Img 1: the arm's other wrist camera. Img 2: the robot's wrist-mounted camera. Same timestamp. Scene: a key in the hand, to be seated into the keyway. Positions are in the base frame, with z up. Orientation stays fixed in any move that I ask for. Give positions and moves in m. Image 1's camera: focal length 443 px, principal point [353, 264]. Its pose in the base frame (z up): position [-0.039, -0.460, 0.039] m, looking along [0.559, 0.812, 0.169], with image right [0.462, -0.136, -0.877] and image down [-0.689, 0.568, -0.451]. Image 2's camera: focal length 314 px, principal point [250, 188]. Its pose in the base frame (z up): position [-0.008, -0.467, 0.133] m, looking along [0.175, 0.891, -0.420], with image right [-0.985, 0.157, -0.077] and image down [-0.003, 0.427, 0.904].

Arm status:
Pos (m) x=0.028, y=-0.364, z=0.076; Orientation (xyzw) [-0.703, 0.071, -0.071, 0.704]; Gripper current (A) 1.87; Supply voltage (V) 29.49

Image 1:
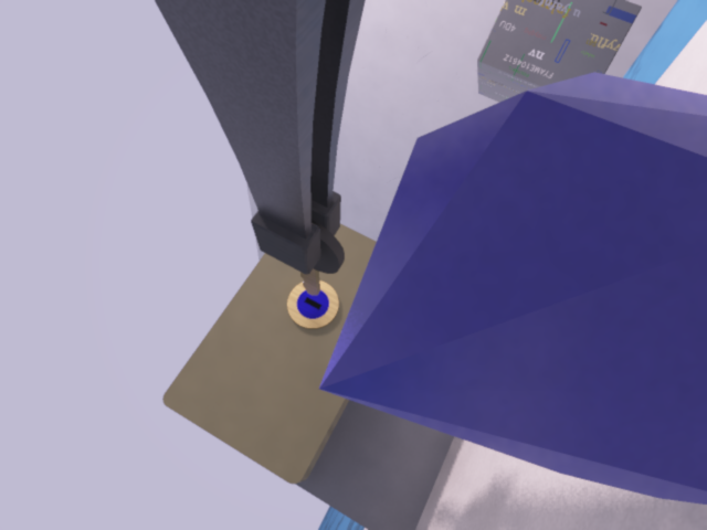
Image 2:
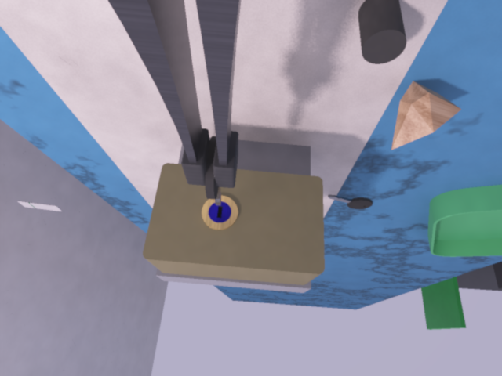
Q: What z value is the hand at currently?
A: 0.076 m
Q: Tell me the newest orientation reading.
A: [-0.703, 0.071, -0.071, 0.704]
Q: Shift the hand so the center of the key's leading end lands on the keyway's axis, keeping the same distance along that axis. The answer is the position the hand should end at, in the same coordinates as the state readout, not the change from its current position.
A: x=0.028, y=-0.364, z=0.076
